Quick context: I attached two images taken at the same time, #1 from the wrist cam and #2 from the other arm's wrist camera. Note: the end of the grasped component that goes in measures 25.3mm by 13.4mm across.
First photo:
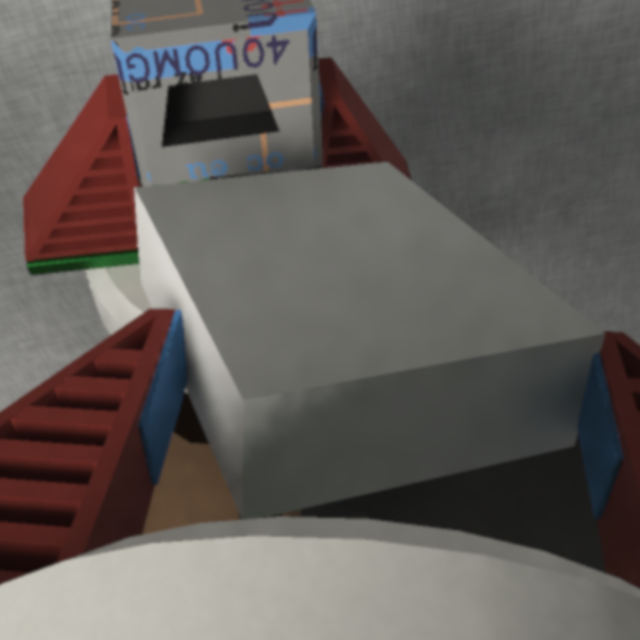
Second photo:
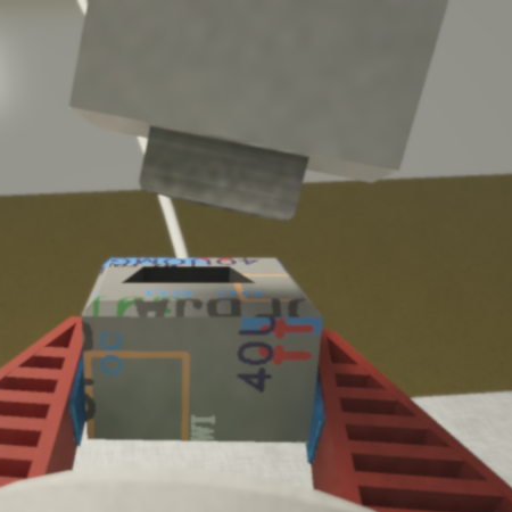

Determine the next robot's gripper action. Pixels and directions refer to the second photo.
Swing the grasped component's tail end 12° to the left and 10° nearer to the camera, pivoting on its tip. Twist it 8° anticlockwise, as seen from its tail end. Move the grasped component 5 mm to the left and 13 mm further from the camera. Then guide it straight in.
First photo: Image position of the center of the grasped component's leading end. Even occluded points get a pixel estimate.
x=250, y=202
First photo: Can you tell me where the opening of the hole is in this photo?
x=216, y=110
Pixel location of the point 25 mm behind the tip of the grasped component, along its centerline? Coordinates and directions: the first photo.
x=292, y=254
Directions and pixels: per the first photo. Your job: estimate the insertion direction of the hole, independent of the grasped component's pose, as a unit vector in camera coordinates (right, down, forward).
[-0.14, -0.67, 0.73]
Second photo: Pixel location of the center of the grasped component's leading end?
x=215, y=206
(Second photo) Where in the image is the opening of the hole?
x=187, y=274
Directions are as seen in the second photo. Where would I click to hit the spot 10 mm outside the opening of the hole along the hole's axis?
x=188, y=224
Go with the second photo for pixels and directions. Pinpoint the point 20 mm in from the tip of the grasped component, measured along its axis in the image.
x=244, y=83
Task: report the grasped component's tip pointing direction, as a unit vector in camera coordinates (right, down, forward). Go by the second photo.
[-0.21, 0.96, 0.20]
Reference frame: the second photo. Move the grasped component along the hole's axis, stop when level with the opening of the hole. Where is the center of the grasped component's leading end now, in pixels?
x=212, y=292
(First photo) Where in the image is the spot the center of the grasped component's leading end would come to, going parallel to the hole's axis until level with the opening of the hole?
x=243, y=163
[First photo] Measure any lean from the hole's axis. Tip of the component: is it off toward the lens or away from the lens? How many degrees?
Away from the lens, 8°
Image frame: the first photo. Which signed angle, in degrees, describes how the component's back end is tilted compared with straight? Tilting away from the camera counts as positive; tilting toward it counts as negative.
-8°
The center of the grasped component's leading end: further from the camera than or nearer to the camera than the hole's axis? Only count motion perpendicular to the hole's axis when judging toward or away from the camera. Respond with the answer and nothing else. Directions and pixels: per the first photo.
Further
